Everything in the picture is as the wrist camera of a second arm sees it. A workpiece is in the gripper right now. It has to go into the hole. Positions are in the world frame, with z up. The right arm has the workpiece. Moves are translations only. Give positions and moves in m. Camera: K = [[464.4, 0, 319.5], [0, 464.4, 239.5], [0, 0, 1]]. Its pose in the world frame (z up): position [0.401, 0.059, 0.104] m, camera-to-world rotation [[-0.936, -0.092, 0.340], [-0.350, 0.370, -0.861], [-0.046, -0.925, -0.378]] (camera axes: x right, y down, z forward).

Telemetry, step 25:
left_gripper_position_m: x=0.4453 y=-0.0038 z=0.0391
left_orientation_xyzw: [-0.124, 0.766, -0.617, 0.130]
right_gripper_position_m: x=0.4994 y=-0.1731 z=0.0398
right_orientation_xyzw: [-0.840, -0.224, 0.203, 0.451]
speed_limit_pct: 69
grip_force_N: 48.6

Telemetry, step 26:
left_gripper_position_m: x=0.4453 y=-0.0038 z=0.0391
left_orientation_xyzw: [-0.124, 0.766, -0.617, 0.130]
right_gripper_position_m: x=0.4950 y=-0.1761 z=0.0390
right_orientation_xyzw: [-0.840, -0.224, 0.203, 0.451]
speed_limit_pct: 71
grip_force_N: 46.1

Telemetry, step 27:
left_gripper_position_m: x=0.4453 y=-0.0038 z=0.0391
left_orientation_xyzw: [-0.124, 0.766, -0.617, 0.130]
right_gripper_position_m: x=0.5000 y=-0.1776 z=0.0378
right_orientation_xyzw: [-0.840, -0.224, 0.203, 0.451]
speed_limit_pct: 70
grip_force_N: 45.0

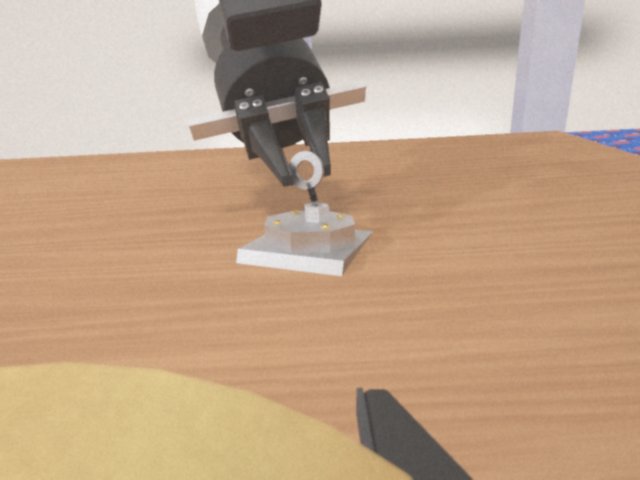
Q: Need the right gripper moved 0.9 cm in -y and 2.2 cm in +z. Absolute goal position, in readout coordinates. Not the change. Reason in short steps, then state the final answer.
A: Now at x=0.5000 y=-0.1776 z=0.0378
Move by x=0.0000 y=-0.0090 z=0.0220
x: 0.5000 + 0.0000 = 0.5000
y: -0.1776 - 0.0090 = -0.1866
z: 0.0378 + 0.0220 = 0.0598
Answer: x=0.5000 y=-0.1866 z=0.0598
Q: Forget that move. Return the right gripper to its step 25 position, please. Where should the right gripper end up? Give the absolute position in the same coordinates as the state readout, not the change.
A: x=0.4994 y=-0.1731 z=0.0398
